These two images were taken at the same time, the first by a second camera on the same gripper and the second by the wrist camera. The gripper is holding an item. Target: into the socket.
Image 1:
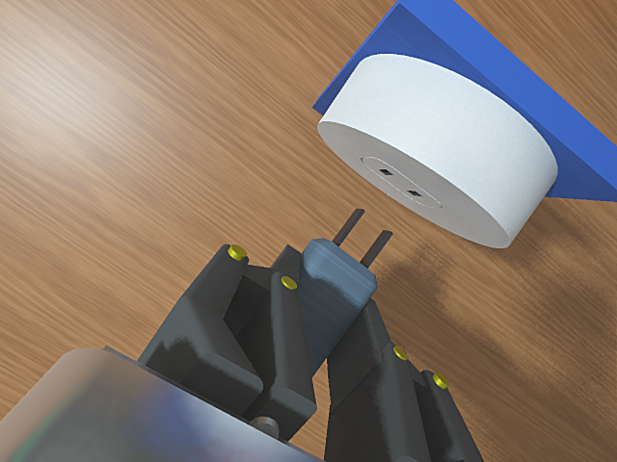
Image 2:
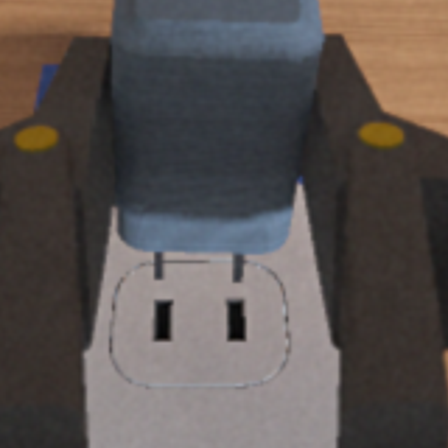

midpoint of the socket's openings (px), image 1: (400, 182)
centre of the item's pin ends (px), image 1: (374, 220)
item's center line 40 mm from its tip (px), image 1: (305, 314)
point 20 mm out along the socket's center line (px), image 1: (367, 230)
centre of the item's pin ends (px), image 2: (198, 265)
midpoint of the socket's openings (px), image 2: (199, 319)
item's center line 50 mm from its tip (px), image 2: (213, 48)
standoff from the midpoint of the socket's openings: 16 mm
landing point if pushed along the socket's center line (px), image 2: (199, 321)
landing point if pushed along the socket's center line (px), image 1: (400, 183)
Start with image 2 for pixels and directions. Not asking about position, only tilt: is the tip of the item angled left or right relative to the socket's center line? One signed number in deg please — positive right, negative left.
-3
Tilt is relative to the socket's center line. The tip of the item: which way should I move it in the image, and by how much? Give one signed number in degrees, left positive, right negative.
-3°
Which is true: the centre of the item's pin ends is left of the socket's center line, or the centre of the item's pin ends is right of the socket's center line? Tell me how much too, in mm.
0 mm
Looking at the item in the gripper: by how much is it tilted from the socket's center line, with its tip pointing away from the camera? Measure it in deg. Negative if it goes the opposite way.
5
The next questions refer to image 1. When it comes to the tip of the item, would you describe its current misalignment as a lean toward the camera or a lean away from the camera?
Away
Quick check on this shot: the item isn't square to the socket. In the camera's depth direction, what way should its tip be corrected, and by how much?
Toward the camera, 5°
